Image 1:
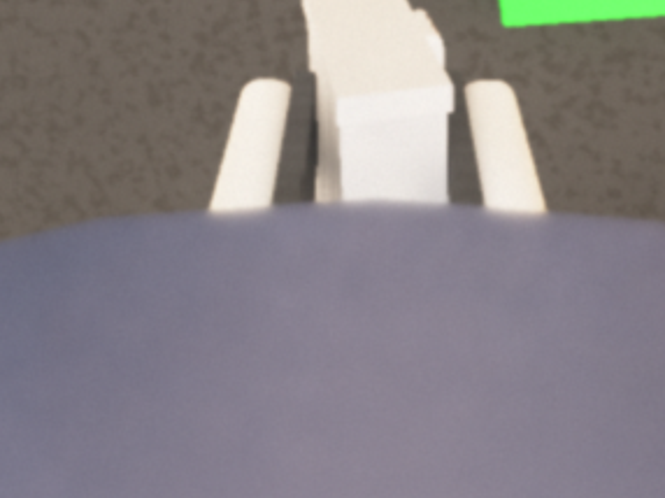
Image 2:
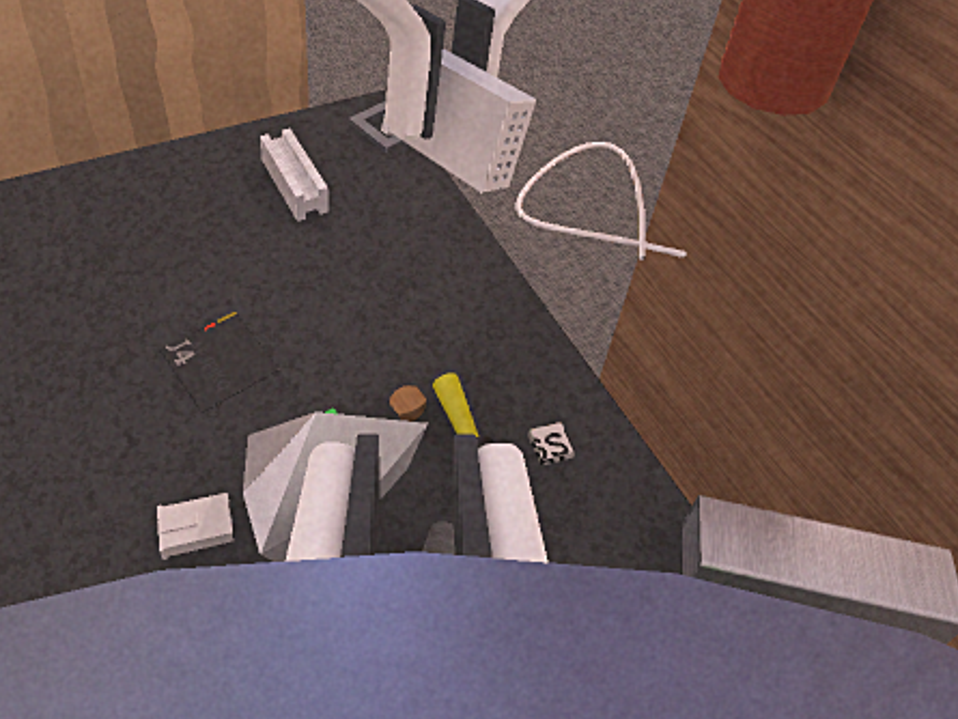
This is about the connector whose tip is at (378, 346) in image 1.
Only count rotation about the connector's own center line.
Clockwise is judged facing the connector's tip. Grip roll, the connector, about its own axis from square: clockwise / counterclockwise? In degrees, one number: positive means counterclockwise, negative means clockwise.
-11
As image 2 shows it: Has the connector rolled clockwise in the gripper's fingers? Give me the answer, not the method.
yes
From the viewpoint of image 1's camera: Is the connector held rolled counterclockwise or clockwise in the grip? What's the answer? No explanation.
counterclockwise
